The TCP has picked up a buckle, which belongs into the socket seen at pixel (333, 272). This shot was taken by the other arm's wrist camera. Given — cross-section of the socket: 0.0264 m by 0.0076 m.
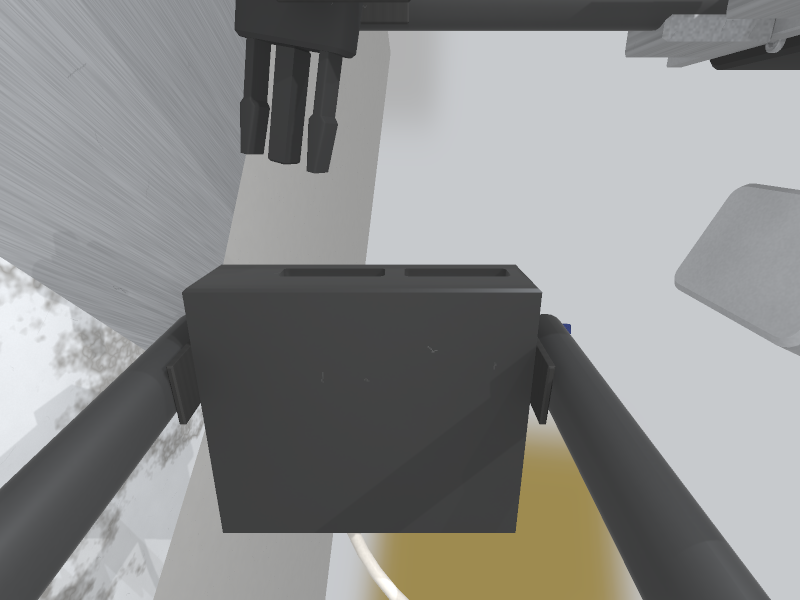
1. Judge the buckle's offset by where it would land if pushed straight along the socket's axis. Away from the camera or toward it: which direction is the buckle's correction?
Toward the camera.

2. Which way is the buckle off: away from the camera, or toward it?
away

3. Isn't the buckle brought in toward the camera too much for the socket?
No

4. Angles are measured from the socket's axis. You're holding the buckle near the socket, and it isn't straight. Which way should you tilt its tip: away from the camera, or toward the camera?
toward

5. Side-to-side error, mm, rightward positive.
-10.3 mm

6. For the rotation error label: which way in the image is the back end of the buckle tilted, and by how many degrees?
Right, 10.0°

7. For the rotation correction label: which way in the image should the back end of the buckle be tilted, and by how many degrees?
Left, 10.0°
